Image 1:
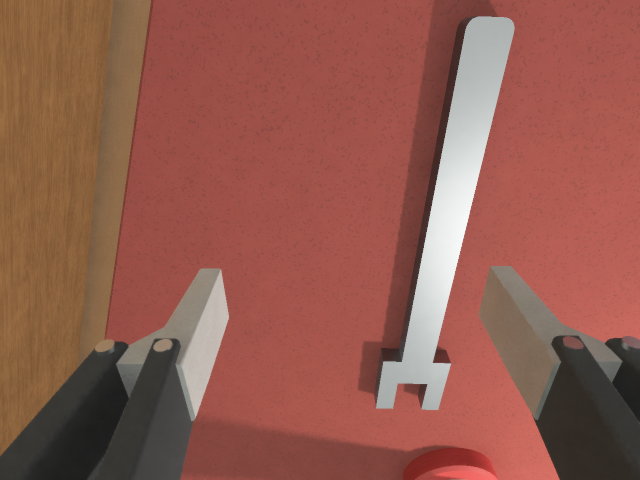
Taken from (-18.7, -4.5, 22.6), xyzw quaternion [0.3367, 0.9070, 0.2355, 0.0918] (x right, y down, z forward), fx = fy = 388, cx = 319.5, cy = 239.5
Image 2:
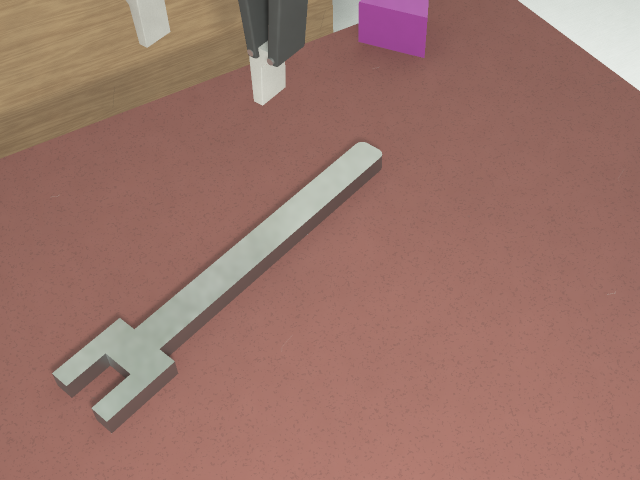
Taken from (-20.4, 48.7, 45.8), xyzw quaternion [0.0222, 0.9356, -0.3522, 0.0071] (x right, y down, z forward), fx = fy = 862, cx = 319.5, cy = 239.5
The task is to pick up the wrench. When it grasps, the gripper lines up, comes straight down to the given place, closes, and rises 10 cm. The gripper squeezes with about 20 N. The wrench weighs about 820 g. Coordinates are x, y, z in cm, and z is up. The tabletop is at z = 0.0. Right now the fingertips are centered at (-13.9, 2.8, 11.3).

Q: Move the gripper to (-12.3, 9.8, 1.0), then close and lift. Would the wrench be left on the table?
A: No.

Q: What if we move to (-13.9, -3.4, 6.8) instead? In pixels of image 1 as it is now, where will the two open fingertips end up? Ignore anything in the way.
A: (136, 134) and (367, 131)

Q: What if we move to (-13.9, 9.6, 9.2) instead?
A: (341, 355) and (540, 354)

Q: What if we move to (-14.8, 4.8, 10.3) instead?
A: (282, 300) and (519, 298)

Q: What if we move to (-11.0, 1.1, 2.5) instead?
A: (203, 210) and (368, 208)
